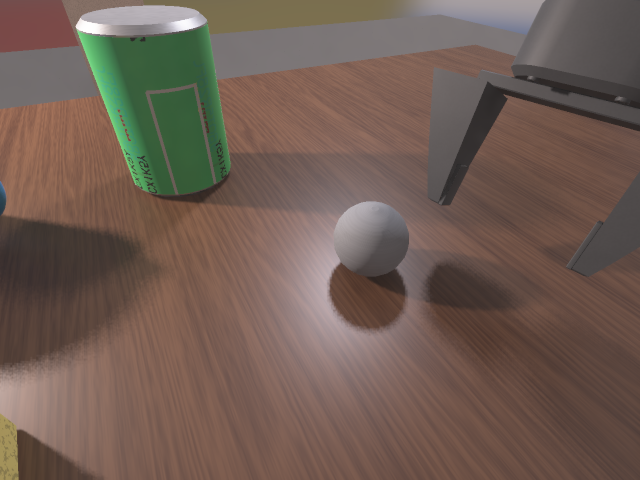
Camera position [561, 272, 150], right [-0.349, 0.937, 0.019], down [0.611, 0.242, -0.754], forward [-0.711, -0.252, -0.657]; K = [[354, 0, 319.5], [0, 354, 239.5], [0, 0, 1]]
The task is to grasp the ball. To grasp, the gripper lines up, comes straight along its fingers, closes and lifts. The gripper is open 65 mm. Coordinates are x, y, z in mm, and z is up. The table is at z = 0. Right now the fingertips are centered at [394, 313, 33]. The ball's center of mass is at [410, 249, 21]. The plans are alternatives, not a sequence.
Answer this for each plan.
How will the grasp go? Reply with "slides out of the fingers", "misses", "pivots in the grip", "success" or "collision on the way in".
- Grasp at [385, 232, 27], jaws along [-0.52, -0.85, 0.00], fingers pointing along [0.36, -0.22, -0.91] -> collision on the way in
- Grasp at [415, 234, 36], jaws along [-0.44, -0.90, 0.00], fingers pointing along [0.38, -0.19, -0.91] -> slides out of the fingers
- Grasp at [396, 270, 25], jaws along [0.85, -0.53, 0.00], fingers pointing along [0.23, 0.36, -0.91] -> collision on the way in
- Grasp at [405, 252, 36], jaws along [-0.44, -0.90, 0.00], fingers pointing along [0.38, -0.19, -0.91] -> slides out of the fingers
